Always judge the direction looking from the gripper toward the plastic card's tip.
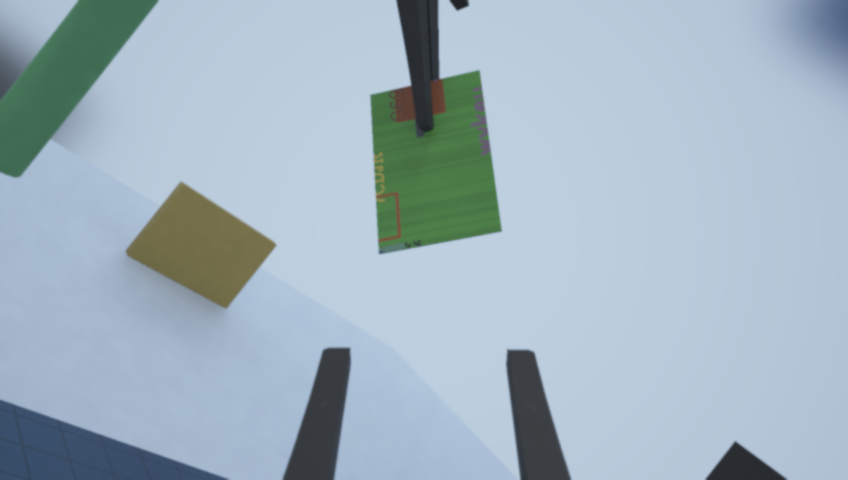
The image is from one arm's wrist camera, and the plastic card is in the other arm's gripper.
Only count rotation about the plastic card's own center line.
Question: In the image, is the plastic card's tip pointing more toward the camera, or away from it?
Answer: toward

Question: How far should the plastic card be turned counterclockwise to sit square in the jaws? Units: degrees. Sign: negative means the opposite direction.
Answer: -13
